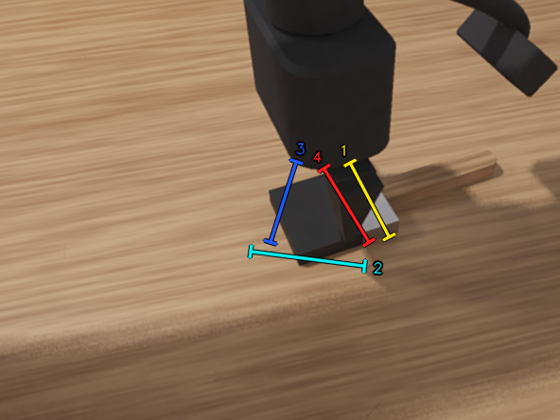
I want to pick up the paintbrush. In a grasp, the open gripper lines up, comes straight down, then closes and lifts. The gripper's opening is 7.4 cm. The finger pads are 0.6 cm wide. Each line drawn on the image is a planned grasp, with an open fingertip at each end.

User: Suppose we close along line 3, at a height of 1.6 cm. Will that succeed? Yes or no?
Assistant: No
